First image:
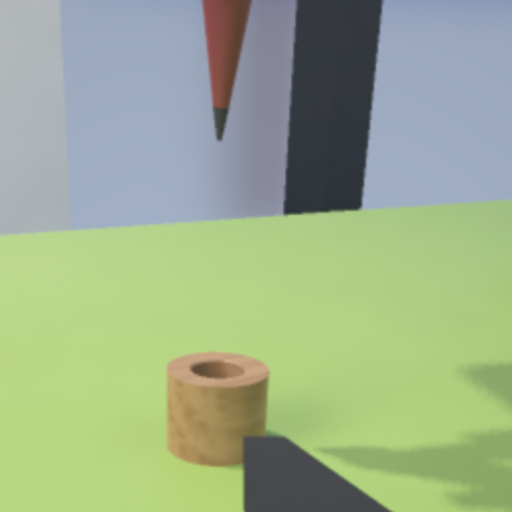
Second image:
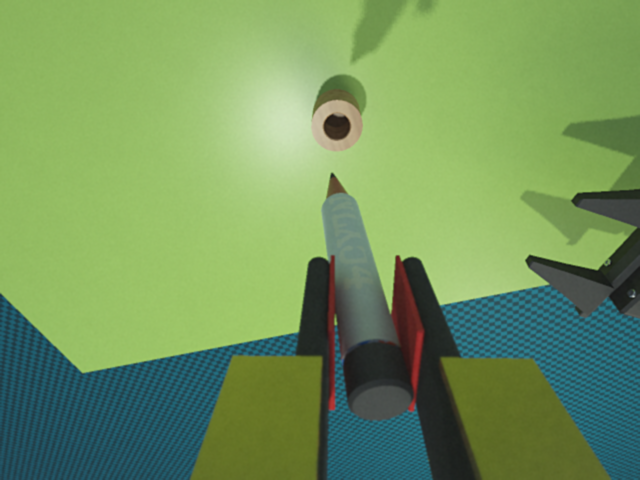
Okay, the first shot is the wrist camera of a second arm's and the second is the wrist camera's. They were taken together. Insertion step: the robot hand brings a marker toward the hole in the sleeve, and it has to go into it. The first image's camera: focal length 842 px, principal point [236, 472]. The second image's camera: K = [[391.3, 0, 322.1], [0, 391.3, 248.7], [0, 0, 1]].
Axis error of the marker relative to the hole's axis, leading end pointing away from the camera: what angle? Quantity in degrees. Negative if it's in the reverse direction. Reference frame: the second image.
+0.1
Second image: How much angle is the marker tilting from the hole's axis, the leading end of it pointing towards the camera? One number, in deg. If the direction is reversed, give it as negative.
-0.1
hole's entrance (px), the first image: [218, 368]
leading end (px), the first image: [219, 140]
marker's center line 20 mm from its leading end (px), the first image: [223, 59]
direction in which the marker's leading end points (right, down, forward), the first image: [-0.07, 0.85, 0.52]
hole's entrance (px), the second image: [336, 126]
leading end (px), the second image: [332, 173]
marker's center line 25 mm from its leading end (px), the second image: [337, 198]
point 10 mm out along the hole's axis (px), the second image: [337, 132]
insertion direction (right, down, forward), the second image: [0.01, -0.59, 0.81]
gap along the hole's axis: 64.8 mm
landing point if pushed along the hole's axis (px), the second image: [331, 128]
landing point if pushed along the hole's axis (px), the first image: [212, 364]
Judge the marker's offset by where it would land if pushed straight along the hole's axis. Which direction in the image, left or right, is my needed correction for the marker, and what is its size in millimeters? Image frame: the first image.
Right, 1.6 mm
